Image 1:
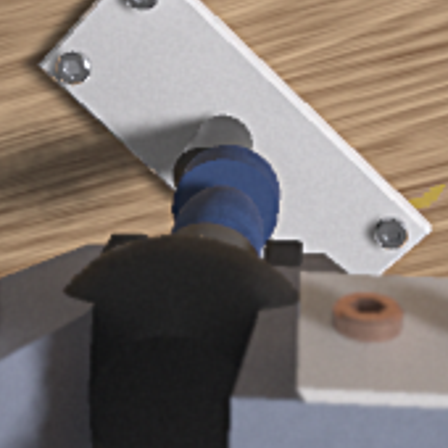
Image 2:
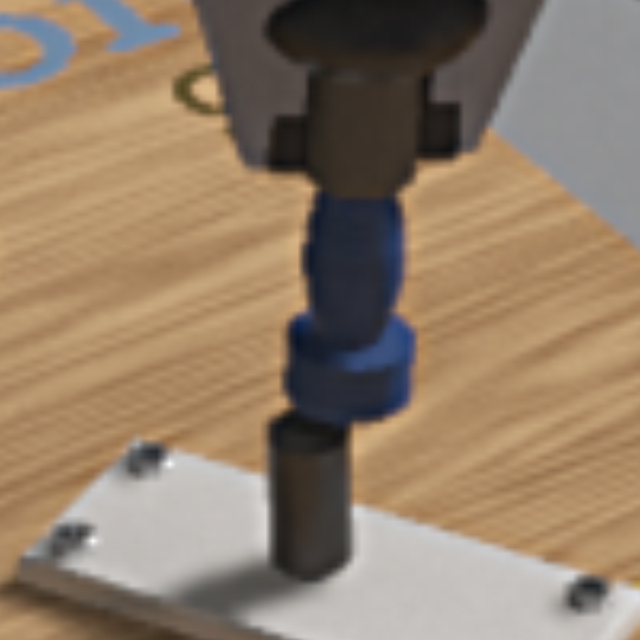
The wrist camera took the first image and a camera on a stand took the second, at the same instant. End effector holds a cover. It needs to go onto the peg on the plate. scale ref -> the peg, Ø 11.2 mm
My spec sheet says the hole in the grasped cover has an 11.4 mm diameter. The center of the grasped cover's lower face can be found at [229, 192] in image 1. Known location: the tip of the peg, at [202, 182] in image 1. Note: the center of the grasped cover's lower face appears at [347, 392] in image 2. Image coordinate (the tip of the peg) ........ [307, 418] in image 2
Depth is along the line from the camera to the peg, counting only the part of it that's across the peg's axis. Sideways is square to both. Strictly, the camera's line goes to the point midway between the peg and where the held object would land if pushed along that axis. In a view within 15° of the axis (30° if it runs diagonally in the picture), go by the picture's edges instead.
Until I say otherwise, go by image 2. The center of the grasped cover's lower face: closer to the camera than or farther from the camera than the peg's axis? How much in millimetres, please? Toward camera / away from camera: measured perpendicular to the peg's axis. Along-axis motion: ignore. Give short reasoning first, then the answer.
Image 2: leading end at [347, 392], peg at [307, 418]
Image 1: leading end at [229, 192], peg at [202, 182]
Let g be the gap along the axis, d the offset away from image 2's camera, and s the offset to the right in image 2
s ≈ 5.2 mm
In image 2 it looks 3.2 mm out along the axis: 0.82 g + 0.57 d = 3.2
In image 1 it looks -0.7 mm out along the axis: 0.4 g - 0.89 d - 0.23 s = -0.7
Solving: g = 3.3 mm, d = 0.9 mm
Answer: 0.9 mm farther
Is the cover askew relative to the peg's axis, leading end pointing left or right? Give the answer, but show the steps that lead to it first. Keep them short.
Leading end at [347, 392]
50 mm back along its center line: [365, 39]
If it were straight, that would be at [338, 50]
The difference has a component of 28.2 px right
At about 8.21 px/mm, that's 28.2 / 8.21 = 3.4 mm
Its tail end leans asin(3.4 / 50) = 4° that way, so its leading end points left
Answer: Left
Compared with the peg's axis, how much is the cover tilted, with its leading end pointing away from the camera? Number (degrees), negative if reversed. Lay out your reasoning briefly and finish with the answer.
Leading end at [347, 392]
50 mm back along its center line: [365, 39]
If it were straight, that would be at [338, 50]
The difference has a component of 11.0 px farther from the camera
At about 4.27 px/mm, that's 11.0 / 4.27 = 2.6 mm
Its tail end leans asin(2.6 / 50) = 3° that way, so its leading end points closer to the camera
Answer: -3
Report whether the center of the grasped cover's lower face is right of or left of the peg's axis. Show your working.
Leading end at [347, 392], peg at [307, 418]
Gap along the axis ≈ 3.3 mm
Pushed straight on, it lands at [348, 413]
Its miss has a component of 40.9 px right
Scale that way ≈ 7.78 px/mm
Offset = 40.9 / 7.78 = 5.3 mm
Answer: Right
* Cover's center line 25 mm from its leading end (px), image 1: [213, 253]
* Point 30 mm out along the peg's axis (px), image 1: [158, 259]
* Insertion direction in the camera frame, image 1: [0.10, -0.29, 0.95]
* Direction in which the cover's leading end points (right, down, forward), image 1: [0.02, -0.26, 0.97]
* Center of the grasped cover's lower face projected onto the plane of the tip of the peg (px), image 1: [233, 185]
